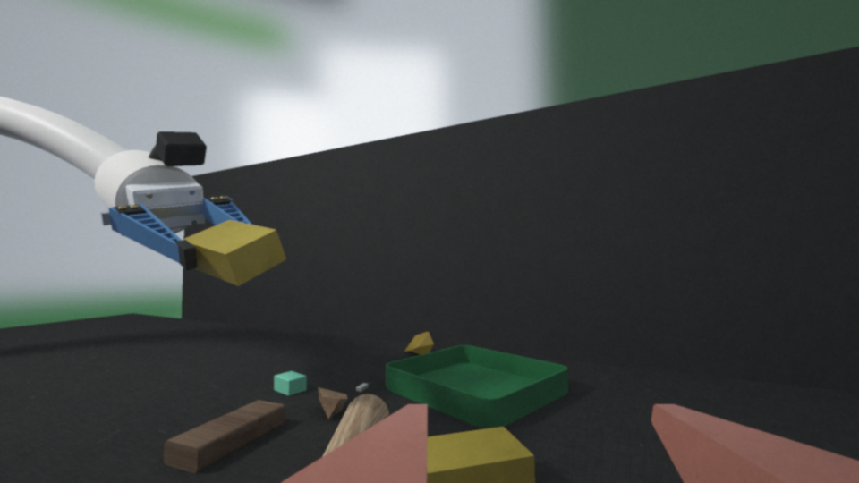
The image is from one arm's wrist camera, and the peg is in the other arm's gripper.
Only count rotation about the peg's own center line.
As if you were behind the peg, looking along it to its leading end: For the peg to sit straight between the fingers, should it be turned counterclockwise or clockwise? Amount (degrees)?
Counterclockwise, 14 deg
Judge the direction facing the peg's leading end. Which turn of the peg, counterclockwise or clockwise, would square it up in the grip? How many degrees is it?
Clockwise, 14 deg
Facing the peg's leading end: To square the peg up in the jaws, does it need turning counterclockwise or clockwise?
Clockwise
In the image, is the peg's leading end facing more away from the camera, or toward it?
Toward
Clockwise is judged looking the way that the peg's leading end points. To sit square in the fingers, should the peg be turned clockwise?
No
